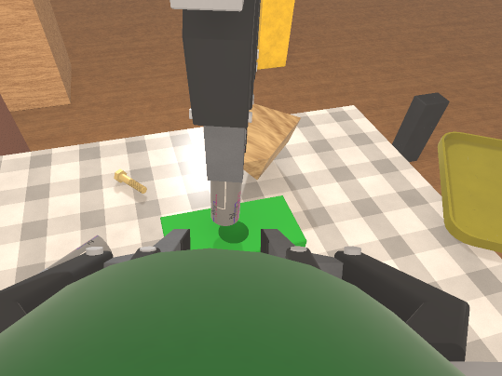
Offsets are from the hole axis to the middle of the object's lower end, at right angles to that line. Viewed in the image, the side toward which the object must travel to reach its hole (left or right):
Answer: Right
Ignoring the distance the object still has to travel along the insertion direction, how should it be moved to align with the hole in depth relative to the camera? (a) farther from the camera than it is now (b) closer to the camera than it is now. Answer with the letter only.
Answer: b
